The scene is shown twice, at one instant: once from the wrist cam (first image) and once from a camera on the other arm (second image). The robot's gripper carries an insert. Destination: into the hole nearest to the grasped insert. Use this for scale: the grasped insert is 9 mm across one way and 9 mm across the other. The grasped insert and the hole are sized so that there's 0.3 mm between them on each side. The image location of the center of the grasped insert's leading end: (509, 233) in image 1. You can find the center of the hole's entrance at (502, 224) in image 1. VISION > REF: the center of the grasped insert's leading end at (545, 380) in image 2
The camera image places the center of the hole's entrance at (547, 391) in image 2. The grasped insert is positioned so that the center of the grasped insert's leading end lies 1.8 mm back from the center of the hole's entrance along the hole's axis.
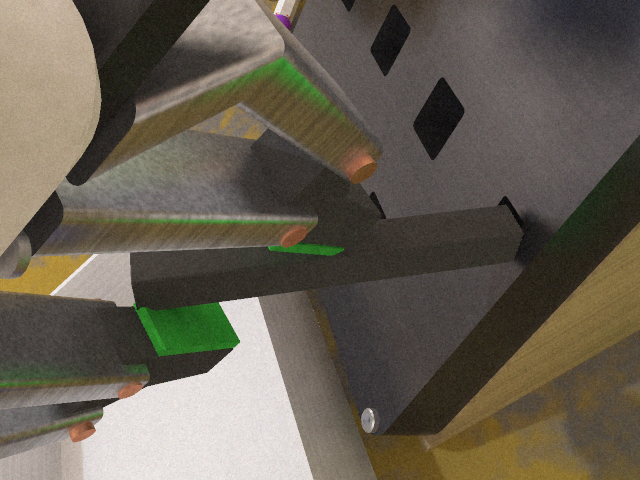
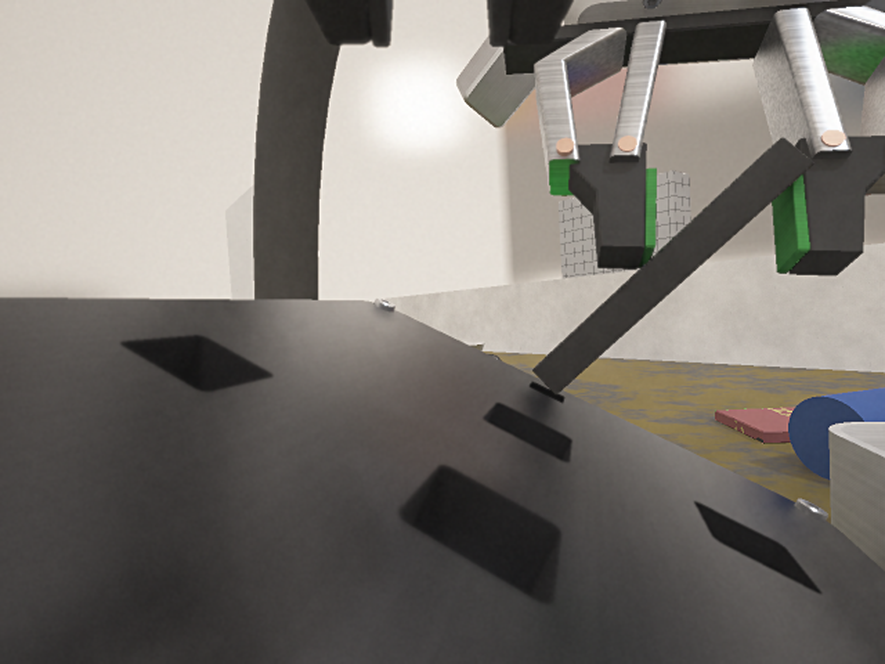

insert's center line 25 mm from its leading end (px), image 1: (395, 247)
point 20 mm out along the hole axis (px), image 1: (427, 211)
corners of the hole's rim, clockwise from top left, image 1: (505, 194), (524, 224), (499, 255), (481, 225)
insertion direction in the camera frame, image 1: [0.88, 0.12, 0.45]
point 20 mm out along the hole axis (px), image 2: (580, 321)
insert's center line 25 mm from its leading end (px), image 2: (616, 314)
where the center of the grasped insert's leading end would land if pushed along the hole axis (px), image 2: (542, 386)
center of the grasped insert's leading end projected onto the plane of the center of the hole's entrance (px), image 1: (516, 234)
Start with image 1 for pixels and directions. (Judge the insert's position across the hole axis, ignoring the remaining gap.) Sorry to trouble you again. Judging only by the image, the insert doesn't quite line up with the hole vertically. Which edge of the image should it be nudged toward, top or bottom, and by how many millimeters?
Top, 2 mm
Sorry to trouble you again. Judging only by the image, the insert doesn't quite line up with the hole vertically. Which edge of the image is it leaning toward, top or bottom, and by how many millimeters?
Bottom, 2 mm
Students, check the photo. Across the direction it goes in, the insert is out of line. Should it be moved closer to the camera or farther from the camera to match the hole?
Farther
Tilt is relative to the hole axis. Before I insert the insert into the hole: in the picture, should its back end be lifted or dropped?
Lifted
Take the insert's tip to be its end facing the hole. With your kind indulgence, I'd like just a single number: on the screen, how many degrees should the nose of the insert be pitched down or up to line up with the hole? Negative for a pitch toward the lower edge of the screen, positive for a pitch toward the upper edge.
-16°
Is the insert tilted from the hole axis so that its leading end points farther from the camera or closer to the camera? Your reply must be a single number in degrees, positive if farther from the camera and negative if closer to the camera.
-14
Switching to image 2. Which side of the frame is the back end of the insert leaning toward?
Right
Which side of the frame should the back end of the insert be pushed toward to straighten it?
Left
